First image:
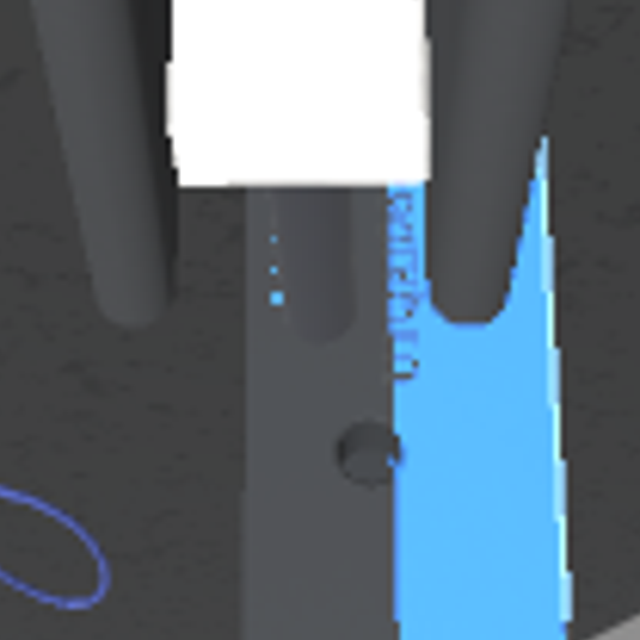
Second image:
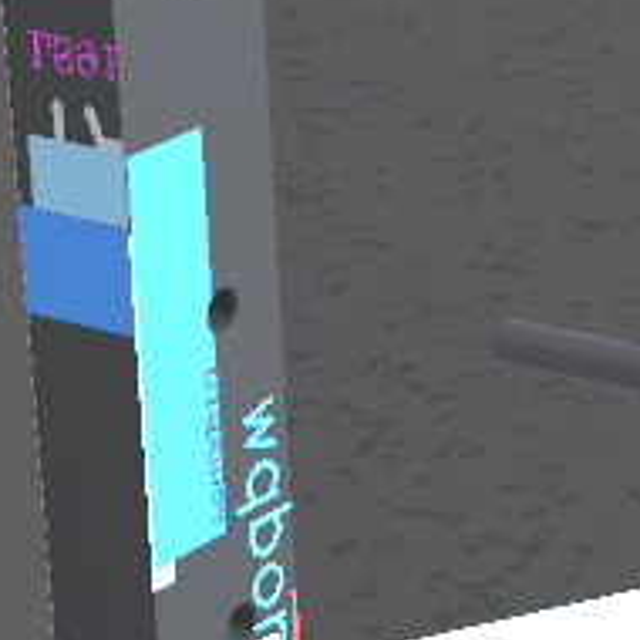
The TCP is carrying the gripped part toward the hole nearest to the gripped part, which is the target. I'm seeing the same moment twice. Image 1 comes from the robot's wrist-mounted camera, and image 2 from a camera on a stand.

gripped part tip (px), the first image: [319, 308]
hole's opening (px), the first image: [370, 449]
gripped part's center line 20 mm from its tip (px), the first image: [308, 159]
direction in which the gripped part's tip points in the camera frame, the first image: [0.09, 0.44, 0.89]
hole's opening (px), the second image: [223, 312]
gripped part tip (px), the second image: [505, 340]
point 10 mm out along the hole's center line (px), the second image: [302, 330]
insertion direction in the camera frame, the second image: [-0.80, -0.22, 0.56]
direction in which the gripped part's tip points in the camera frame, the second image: [-0.81, -0.22, 0.54]
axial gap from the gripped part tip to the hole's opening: 32.3 mm
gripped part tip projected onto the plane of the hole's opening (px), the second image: [243, 282]
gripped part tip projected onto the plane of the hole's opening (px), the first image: [322, 478]

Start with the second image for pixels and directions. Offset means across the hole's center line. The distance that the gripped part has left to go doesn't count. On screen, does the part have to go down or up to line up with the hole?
Down

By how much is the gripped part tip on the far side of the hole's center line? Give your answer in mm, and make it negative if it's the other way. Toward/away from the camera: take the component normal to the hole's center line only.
2.2

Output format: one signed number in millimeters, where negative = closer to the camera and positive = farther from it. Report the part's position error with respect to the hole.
2.2

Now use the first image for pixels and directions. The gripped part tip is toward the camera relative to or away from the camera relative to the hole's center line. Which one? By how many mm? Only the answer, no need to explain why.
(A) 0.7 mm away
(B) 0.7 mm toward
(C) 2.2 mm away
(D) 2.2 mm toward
D

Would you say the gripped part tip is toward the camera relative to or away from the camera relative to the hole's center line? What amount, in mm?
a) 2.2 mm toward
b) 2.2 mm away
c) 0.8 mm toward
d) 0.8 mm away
a
